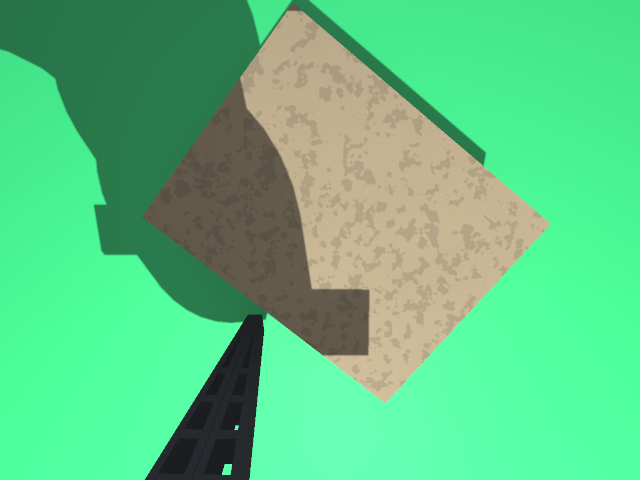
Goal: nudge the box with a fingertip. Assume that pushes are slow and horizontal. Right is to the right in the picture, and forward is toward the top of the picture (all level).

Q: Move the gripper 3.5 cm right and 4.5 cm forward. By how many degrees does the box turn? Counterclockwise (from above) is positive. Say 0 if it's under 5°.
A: 0

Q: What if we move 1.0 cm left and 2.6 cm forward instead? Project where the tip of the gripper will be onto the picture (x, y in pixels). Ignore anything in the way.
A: (233, 267)
